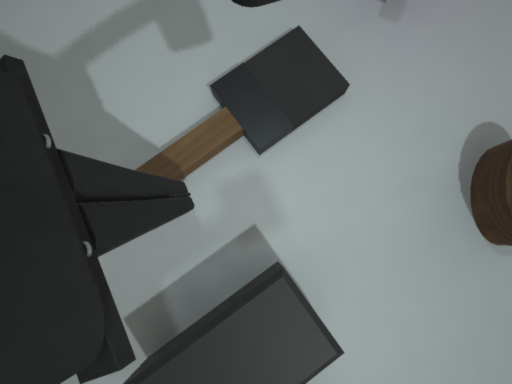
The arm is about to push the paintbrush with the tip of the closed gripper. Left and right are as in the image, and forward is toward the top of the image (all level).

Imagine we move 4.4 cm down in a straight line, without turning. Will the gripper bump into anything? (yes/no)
yes
